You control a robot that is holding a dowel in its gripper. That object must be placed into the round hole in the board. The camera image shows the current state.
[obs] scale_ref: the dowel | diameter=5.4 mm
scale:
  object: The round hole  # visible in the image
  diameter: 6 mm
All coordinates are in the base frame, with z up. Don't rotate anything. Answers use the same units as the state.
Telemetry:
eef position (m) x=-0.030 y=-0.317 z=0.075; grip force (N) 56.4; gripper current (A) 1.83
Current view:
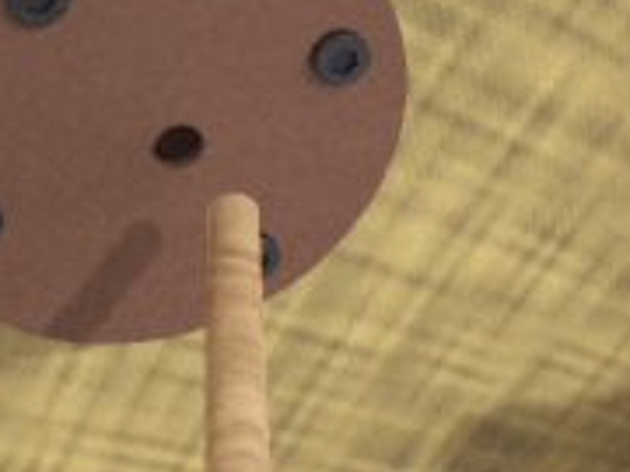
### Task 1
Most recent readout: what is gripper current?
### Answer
1.83 A
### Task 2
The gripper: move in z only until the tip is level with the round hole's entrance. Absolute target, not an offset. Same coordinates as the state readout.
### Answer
x=-0.030 y=-0.317 z=0.060
